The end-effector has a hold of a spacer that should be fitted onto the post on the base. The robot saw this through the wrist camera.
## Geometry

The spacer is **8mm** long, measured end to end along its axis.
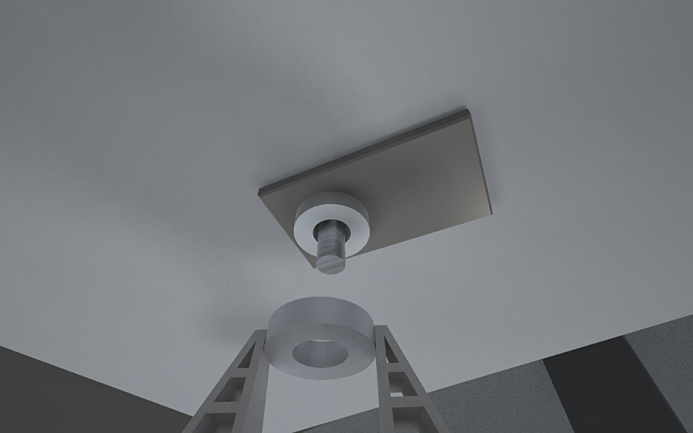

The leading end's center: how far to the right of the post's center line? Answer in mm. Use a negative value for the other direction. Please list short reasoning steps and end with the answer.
Leading end at (321, 327), post at (330, 265)
Gap along the axis ≈ 28.3 mm
Pushed straight on, it lands at (325, 252)
Its miss has a component of 5.9 px to the left
Scale that way ≈ 2.93 px/mm
Offset = 5.9 / 2.93 = 2.0 mm
So: -2.0

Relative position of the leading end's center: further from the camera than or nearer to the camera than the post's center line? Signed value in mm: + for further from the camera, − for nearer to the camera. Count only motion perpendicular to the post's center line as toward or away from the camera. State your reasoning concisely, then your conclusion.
Leading end at (321, 327), post at (330, 265)
Gap along the axis ≈ 28.3 mm
Pushed straight on, it lands at (325, 252)
Its miss has a component of 12.3 px nearer to the camera
Scale that way ≈ 1.97 px/mm
Offset = 12.3 / 1.97 = 6.2 mm
So: -6.2

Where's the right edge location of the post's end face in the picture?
(345, 265)

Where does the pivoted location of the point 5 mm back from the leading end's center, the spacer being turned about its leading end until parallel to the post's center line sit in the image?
(320, 344)

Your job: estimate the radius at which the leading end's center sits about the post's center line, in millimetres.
6.6 mm
